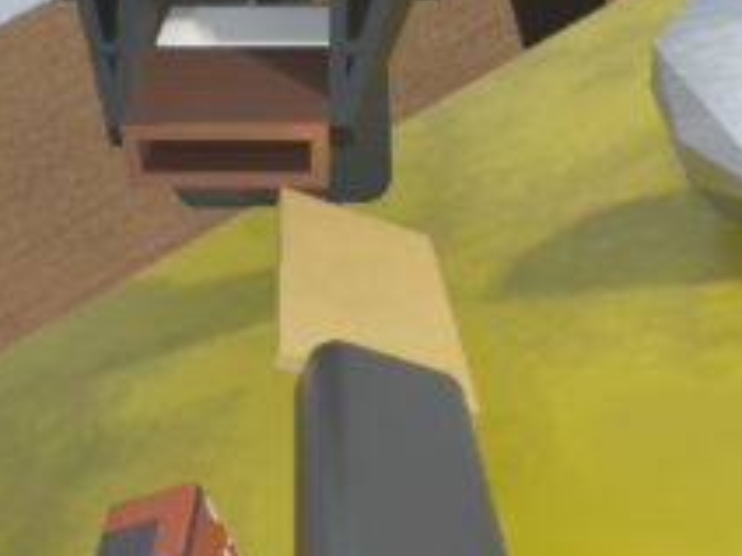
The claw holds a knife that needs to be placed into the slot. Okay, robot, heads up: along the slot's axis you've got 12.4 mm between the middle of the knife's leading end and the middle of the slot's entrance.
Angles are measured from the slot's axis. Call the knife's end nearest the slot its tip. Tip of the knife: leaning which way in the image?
Left
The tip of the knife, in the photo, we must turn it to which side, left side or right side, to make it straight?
right
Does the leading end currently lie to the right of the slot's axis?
yes
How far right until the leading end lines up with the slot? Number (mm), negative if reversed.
-19
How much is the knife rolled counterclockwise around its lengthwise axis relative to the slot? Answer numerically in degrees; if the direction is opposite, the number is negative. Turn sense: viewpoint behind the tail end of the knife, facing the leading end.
-21
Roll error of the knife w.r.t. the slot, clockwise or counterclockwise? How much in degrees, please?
21° clockwise
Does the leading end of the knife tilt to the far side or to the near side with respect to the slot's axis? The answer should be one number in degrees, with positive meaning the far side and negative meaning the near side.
7
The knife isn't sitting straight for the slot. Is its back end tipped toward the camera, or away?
Toward
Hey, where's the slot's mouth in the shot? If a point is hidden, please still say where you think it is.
[225, 156]
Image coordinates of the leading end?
[354, 214]
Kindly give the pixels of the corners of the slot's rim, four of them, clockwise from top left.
[137, 140], [310, 139], [312, 172], [141, 173]
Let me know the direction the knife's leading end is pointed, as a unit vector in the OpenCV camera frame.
[-0.07, -0.50, 0.86]
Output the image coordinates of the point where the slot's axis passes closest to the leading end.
[217, 190]
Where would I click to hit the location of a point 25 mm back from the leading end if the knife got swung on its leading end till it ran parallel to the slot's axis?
[350, 298]
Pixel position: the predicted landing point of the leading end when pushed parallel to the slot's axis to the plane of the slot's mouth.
[356, 179]
